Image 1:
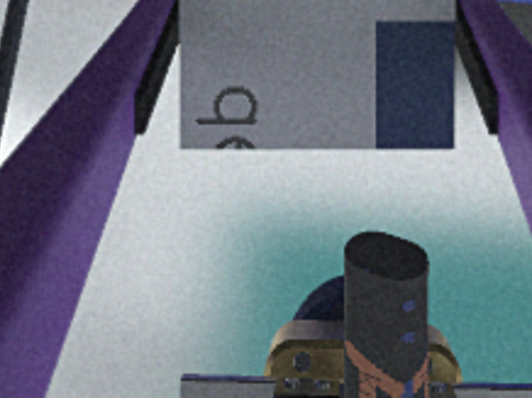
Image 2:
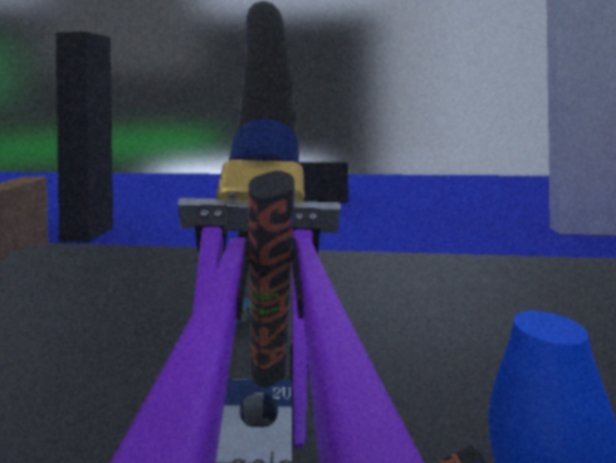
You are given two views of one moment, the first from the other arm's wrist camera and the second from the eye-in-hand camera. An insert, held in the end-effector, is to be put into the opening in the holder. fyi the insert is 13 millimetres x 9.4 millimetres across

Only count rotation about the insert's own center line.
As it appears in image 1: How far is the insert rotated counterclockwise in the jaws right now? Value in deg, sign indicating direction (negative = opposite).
-26
